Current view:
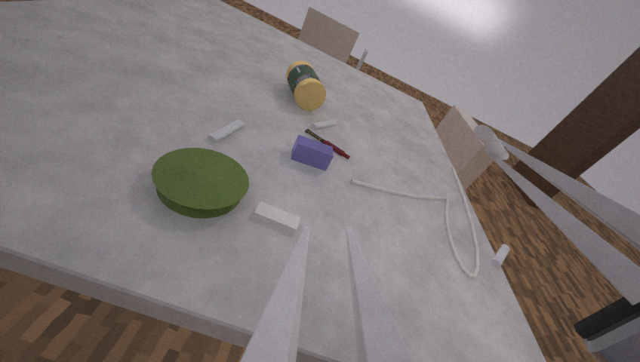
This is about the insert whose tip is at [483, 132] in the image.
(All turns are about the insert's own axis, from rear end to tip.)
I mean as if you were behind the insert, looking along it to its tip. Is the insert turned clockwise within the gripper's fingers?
Yes
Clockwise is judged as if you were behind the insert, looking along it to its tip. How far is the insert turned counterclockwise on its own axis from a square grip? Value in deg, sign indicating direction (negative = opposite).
-5
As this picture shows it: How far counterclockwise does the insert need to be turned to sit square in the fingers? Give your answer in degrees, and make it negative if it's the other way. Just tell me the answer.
-5
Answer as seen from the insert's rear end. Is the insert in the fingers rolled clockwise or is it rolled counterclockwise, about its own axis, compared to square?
Clockwise
